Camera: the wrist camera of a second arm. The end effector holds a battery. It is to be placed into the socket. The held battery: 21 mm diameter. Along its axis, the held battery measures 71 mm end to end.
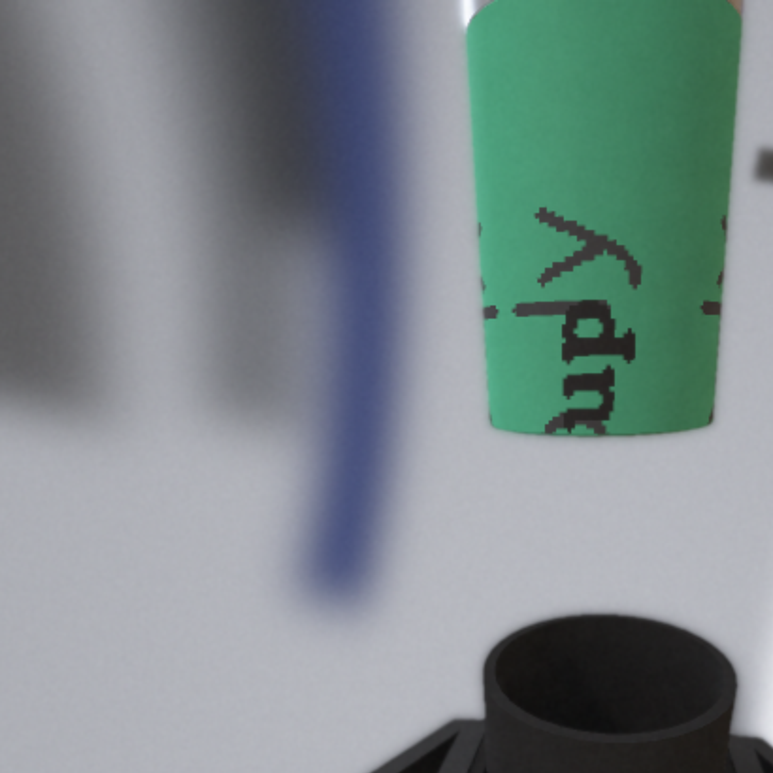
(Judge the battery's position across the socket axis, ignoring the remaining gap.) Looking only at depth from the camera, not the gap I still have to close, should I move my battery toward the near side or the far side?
Toward the near side.

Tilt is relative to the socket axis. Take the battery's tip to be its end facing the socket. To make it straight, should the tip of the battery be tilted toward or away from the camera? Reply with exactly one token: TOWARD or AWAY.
AWAY

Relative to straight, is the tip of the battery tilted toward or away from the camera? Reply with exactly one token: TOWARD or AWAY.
TOWARD

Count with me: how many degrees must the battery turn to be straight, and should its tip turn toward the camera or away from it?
5 degrees, away from the camera.

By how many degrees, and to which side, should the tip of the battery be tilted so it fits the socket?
2° to the left

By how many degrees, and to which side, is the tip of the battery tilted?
2° to the right

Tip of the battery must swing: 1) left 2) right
1

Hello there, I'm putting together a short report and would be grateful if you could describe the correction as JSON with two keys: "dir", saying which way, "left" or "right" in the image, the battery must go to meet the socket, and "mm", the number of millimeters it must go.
{"dir": "right", "mm": 2}

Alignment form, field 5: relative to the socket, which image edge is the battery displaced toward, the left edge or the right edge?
Left edge
